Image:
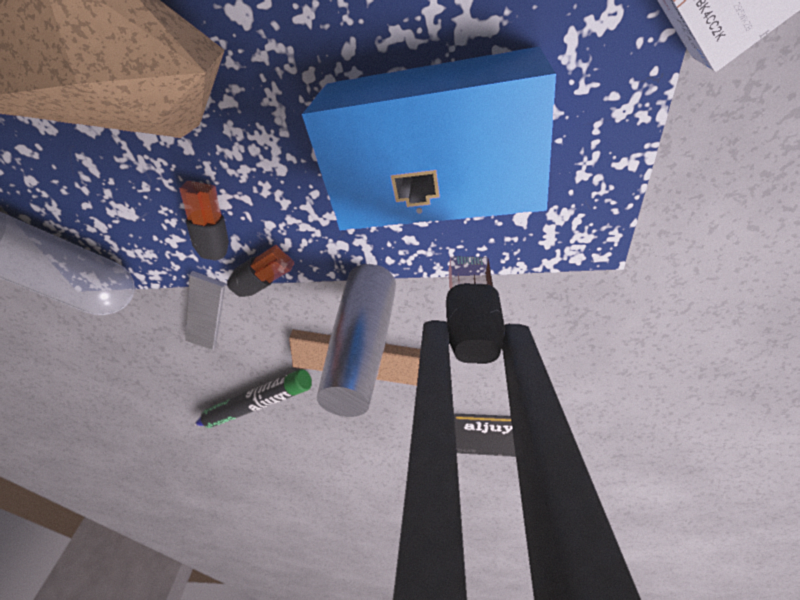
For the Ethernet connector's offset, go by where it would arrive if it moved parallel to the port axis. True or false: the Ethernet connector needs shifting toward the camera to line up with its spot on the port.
True
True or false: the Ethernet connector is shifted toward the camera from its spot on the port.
False
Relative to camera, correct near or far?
Near
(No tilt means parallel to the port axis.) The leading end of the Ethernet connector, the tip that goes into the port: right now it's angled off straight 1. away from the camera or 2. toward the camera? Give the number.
2
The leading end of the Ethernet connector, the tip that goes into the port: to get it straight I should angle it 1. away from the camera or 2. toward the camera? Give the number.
1
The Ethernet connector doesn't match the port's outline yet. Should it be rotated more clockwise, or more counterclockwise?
It should be rotated more counterclockwise.
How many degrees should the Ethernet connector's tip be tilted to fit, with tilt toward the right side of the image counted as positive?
4°
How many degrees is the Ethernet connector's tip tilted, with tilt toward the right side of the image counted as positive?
-4°
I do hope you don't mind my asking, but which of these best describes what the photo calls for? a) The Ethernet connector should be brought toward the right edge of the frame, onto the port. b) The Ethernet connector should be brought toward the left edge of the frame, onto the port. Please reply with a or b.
b
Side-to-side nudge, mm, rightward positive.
-18.0 mm
